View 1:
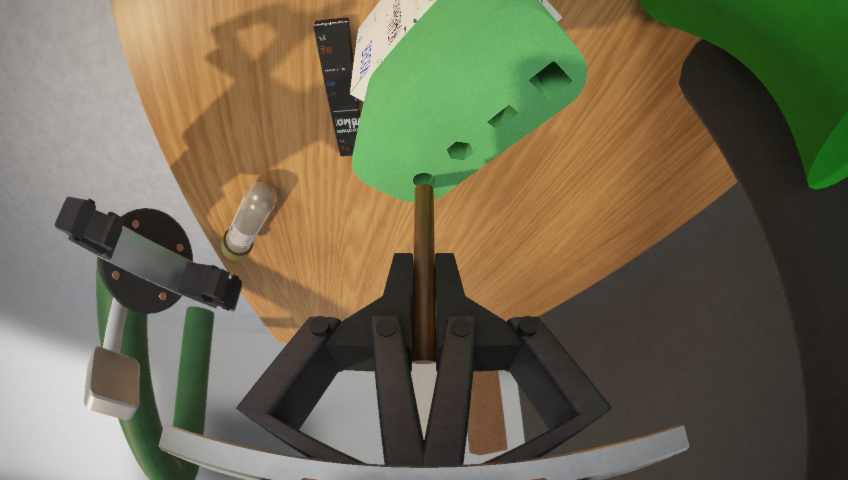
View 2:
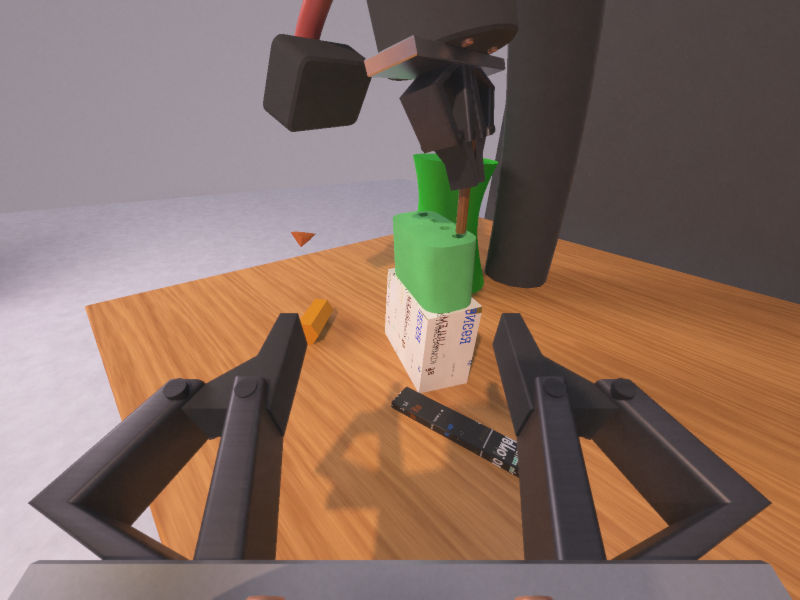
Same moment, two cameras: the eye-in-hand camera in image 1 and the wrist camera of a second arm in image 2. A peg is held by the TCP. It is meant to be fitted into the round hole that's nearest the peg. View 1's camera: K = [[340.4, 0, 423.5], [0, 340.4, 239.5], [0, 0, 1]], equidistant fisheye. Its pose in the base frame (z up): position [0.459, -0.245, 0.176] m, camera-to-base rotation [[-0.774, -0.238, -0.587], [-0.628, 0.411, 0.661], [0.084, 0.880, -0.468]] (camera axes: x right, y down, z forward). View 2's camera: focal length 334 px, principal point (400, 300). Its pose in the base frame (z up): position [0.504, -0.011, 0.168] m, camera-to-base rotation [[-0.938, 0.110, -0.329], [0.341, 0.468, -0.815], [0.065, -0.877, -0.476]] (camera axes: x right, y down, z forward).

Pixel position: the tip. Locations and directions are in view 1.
(424, 189)

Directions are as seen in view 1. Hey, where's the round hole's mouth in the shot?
(424, 180)

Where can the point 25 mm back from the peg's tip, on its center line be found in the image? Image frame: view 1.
(424, 260)

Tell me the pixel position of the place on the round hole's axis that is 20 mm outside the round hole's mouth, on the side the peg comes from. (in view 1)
(424, 232)

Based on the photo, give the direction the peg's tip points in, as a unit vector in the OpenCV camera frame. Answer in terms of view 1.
[0.00, -0.87, 0.49]

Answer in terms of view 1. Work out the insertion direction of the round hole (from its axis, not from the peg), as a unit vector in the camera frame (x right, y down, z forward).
[0.00, -0.85, 0.53]

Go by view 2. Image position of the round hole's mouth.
(458, 236)

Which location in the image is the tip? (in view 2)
(460, 232)

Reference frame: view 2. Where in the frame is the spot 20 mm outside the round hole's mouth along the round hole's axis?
(459, 202)

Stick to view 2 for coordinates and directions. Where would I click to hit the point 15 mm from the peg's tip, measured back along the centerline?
(462, 207)

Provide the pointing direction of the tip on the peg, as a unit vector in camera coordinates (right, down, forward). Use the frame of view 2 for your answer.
[0.00, 0.85, 0.53]

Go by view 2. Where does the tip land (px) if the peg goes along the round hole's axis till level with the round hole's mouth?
(460, 236)

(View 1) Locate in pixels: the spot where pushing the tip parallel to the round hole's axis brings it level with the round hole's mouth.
(424, 183)

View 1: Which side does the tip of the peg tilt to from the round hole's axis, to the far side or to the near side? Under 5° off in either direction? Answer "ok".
ok

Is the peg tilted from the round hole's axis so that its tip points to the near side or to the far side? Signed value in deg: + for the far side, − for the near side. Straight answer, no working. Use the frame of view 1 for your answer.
-2

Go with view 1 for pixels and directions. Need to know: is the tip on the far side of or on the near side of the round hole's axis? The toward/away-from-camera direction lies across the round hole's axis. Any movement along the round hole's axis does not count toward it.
far side

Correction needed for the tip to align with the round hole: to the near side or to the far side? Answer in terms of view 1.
near side

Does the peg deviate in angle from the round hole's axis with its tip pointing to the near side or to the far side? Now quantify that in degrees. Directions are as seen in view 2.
1° to the far side
